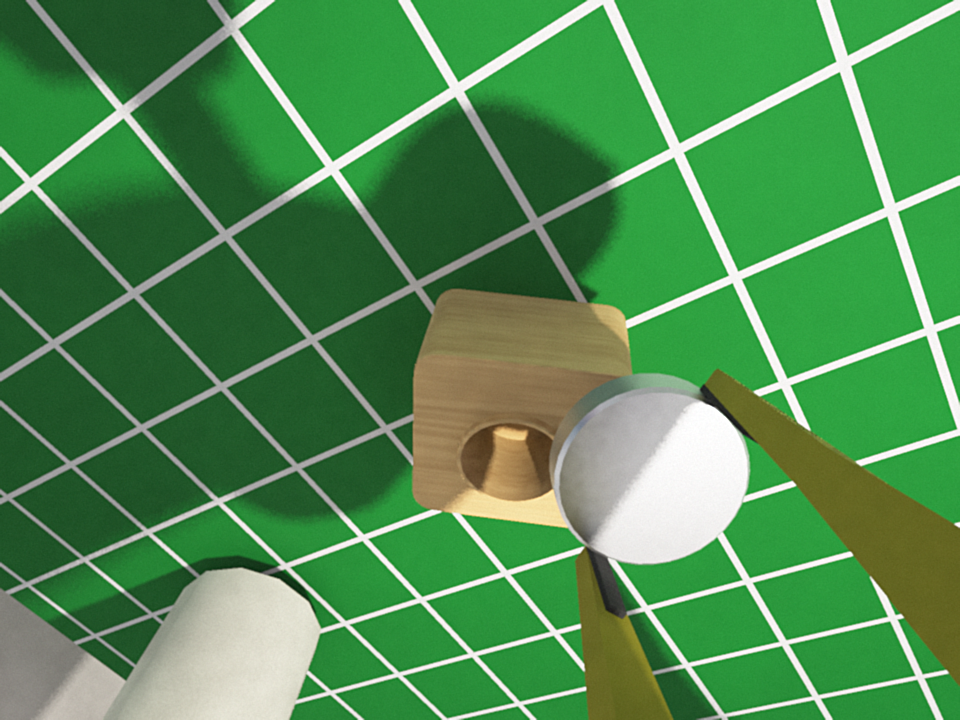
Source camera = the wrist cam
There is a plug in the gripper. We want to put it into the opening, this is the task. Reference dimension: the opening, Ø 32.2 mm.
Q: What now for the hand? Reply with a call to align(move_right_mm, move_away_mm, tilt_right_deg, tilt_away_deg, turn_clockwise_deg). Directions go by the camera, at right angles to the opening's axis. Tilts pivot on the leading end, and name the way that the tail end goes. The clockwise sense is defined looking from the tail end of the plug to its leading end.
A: align(-31.5, 25.0, -8, 17, 0)
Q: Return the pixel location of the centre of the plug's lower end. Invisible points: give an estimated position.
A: (623, 428)
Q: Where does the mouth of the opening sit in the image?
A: (512, 463)
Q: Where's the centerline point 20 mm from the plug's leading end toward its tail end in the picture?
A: (640, 459)
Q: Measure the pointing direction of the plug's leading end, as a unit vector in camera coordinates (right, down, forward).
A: [-0.02, -0.29, 0.96]
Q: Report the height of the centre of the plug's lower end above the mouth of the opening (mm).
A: 11.7
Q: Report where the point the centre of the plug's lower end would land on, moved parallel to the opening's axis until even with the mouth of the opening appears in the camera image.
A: (620, 401)
